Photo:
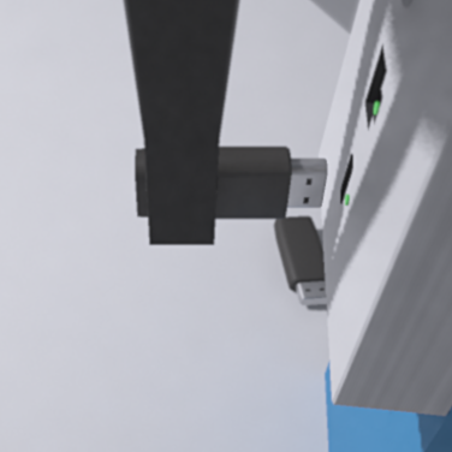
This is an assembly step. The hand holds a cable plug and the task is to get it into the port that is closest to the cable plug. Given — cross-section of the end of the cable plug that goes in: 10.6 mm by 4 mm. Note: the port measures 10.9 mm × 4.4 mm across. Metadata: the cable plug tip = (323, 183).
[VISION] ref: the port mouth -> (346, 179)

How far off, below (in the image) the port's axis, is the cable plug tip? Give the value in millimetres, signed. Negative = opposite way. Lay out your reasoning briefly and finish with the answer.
Tip at (323, 183), port at (346, 179)
Gap along the axis ≈ 3.8 mm
Pushed straight in, it lands at (344, 185)
Its miss has a component of 6.2 px toward the bottom of the picture
Scale that way ≈ 5.62 px/mm
Offset = 6.2 / 5.62 = 1.1 mm
Final answer: 1.1
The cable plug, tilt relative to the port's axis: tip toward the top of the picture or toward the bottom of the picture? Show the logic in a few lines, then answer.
Tip at (323, 183)
30 mm back along its center line: (155, 183)
If it were straight, that would be at (156, 166)
The difference has a component of 16.8 px toward the bottom of the picture
At about 5.59 px/mm, that's 16.8 / 5.59 = 3.0 mm
Its rear end leans asin(3.0 / 30) = 6° that way, so its tip points toward the top of the picture
Final answer: up
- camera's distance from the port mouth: 14.6 cm
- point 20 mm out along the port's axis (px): (234, 168)
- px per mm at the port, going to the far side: 1.1
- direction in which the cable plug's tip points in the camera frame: [1.00, 0.00, 0.00]
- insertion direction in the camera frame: [1.00, 0.10, 0.00]
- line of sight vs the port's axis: 79°
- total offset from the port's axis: 1.6 mm
